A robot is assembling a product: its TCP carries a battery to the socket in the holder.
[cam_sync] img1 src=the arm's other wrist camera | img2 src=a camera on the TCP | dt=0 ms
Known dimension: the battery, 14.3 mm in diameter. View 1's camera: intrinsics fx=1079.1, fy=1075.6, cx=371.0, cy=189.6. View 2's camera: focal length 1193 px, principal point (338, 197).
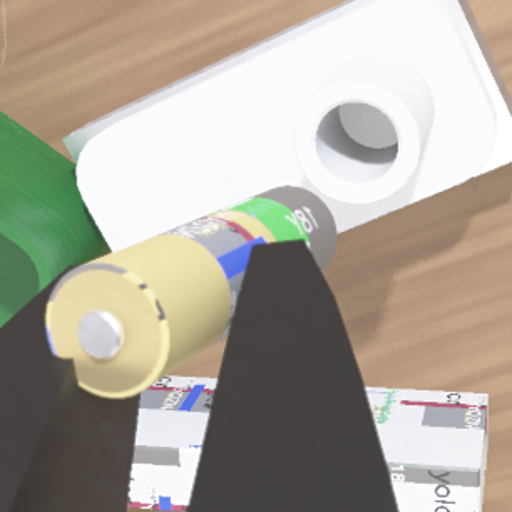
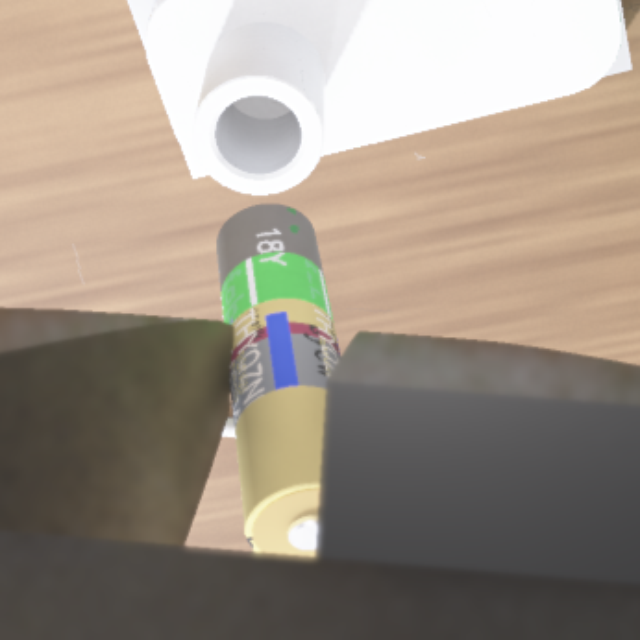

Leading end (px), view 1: (292, 233)
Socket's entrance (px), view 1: (355, 144)
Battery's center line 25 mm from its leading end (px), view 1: (214, 274)
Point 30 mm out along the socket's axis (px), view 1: (322, 197)
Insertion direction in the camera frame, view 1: [0.15, -0.31, 0.94]
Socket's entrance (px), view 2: (258, 137)
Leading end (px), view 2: (266, 241)
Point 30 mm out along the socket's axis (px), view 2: (248, 221)
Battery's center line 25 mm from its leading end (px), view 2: (285, 365)
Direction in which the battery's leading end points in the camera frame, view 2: [-0.15, -0.60, 0.78]
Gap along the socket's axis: 39.4 mm
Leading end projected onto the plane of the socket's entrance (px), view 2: (275, 127)
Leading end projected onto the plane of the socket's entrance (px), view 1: (341, 157)

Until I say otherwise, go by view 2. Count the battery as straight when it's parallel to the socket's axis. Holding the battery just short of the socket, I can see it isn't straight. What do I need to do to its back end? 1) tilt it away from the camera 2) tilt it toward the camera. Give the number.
2

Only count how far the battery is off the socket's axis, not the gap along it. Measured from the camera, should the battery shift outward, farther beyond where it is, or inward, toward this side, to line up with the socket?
Outward

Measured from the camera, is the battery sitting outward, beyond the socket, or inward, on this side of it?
Inward

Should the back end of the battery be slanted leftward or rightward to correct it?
It should be slanted leftward.

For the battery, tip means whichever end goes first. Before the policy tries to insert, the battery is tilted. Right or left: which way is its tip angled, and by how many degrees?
Left, 9 degrees
